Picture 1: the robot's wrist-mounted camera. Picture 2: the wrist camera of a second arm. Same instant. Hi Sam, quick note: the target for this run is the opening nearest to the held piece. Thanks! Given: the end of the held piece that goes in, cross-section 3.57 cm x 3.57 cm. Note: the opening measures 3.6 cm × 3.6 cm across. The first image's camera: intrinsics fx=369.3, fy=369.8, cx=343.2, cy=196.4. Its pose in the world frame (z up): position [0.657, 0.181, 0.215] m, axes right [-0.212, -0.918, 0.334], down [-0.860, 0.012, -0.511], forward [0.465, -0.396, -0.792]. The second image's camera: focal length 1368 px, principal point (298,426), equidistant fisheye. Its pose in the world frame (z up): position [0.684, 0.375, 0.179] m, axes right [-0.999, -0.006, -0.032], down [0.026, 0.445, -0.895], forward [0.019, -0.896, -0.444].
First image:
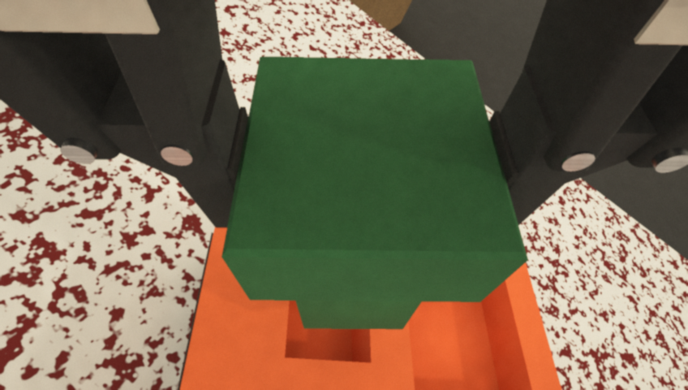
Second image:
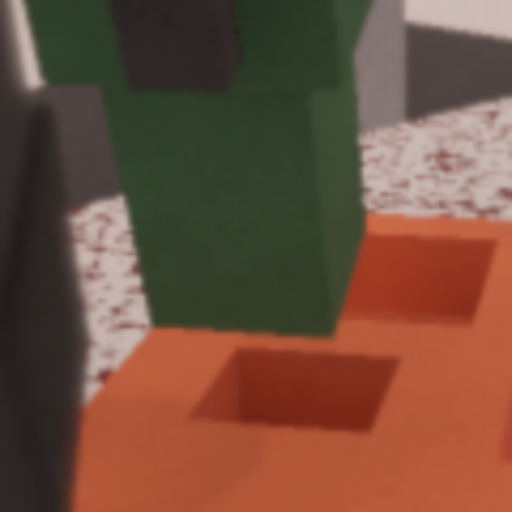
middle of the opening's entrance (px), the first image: (330,314)
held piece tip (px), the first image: (353,281)
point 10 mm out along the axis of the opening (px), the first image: (337,308)
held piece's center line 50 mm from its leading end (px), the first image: (360,218)
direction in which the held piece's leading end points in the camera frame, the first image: [-0.02, 0.53, 0.85]
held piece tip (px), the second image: (262,274)
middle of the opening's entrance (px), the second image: (298,387)
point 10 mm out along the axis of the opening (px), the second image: (297,341)
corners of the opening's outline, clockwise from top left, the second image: (236,346), (401,357), (370,433), (186,419)
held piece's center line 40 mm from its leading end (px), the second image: (238,100)
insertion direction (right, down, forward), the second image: [0.03, 0.90, 0.44]
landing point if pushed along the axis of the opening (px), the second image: (267,381)
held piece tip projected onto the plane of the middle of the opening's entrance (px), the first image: (334,298)
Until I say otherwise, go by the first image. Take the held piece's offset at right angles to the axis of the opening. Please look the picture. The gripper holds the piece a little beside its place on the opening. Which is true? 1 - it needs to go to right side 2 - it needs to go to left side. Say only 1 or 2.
2
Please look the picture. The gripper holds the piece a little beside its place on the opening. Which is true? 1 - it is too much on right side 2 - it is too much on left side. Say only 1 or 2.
1
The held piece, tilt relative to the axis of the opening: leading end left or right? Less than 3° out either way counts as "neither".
right
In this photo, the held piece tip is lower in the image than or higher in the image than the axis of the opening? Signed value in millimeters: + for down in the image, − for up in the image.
-7.0
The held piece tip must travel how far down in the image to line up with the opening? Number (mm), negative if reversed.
7.0
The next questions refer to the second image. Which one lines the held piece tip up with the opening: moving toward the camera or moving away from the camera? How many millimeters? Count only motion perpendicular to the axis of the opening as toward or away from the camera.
toward, 3.4 mm
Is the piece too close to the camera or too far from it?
Too far
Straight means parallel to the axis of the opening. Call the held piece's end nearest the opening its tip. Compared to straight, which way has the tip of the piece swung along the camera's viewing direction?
Away from the camera
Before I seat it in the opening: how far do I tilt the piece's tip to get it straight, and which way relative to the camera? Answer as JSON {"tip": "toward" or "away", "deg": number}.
{"tip": "toward", "deg": 18}
